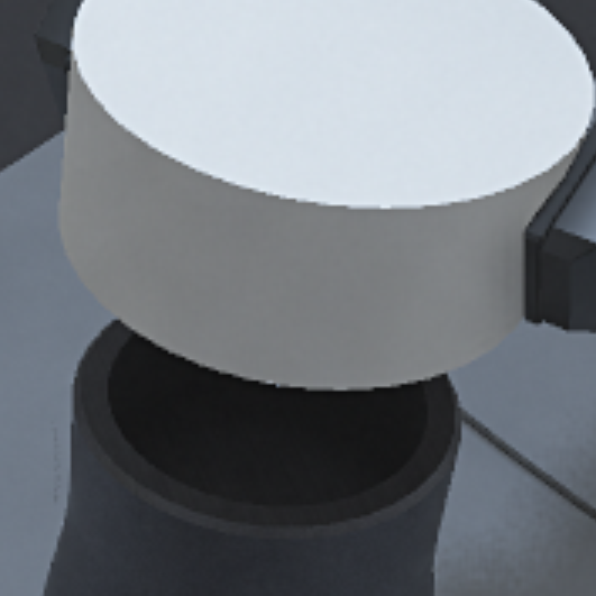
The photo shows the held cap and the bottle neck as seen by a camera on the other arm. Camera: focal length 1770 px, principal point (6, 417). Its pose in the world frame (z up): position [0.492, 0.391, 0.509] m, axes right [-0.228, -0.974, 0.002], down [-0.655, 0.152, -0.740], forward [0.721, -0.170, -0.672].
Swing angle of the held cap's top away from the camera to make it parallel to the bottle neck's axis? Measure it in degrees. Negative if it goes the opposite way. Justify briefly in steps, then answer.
Lower end at (296, 230)
20 mm back along its center line: (329, 61)
If it were straight, that would be at (320, 58)
The difference has a component of 1.2 px towards the camera
At about 5.48 px/mm, that's 1.2 / 5.48 = 0.2 mm
Its top leans asin(0.2 / 20) = 1° that way, so its lower end points away from the camera
Final answer: 1
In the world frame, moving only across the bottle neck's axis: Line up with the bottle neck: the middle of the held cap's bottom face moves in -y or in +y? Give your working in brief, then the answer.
Move right ≈ -0.8 mm, along [-0.41, -0.91, 0.00]
Move away from the camera ≈ -1.3 mm, along [0.91, -0.41, 0.00]
y: -0.8 × -0.91 + -1.3 × -0.41 = 1.3 mm
Final answer: +y
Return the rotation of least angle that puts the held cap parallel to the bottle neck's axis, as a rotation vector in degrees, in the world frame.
[-2, 2, 0]
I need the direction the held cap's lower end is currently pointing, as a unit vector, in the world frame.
[0.03, 0.04, -1.00]
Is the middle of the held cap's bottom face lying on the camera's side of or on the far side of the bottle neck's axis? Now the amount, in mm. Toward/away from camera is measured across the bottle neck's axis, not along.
Far side, 1.3 mm
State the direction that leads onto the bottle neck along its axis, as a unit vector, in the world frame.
[0.00, 0.00, -1.00]
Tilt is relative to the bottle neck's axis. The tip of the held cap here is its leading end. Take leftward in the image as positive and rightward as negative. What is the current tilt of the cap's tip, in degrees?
2°
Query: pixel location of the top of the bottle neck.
(266, 394)
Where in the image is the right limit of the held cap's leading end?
(537, 267)
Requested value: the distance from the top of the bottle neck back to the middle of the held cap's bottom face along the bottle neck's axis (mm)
21.2 mm
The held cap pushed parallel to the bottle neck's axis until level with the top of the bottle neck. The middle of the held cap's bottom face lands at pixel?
(274, 387)
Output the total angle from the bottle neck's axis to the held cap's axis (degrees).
3 degrees
